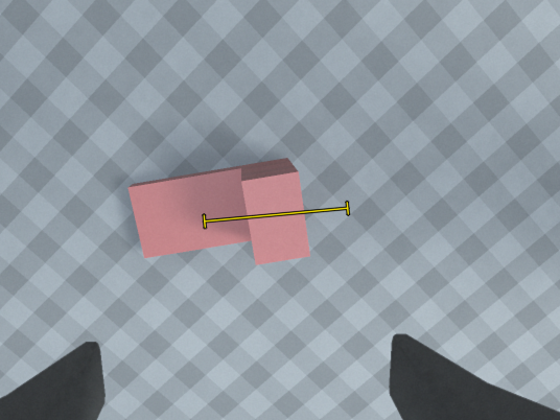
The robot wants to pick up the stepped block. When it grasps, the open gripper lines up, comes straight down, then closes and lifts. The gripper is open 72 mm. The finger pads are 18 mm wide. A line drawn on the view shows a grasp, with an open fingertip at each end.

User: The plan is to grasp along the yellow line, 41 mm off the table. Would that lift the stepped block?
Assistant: Yes.
